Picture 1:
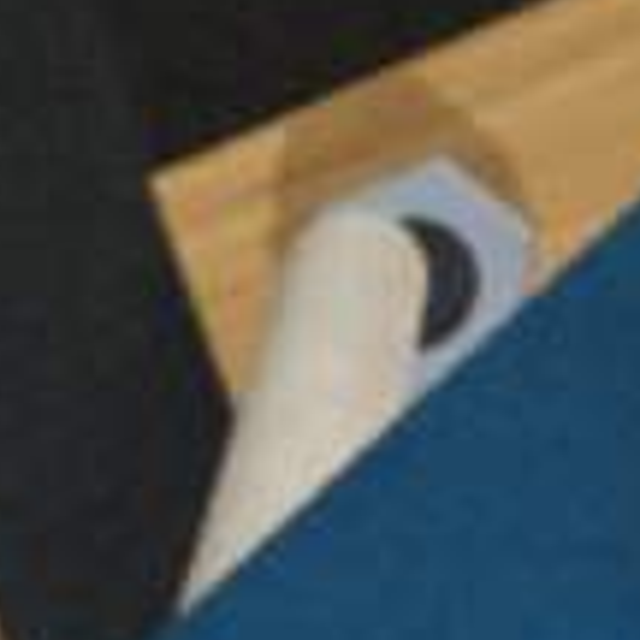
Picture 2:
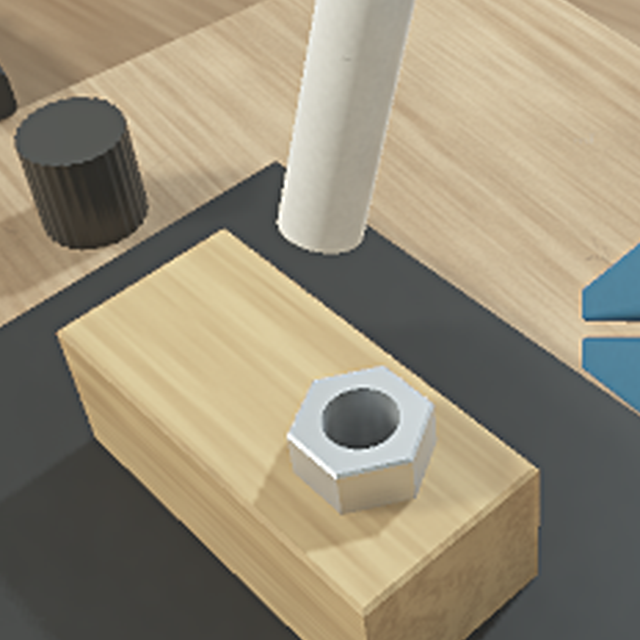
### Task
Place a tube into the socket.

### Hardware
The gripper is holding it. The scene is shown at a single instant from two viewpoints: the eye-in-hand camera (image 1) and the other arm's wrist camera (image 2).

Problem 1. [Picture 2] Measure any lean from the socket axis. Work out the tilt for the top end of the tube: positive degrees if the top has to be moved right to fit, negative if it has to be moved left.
-16°
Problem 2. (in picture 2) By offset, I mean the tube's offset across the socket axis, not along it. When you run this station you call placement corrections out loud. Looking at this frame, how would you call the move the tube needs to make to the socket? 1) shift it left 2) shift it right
2
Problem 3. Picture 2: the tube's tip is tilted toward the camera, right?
yes
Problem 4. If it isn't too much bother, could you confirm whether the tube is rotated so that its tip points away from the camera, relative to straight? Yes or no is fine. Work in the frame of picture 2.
No
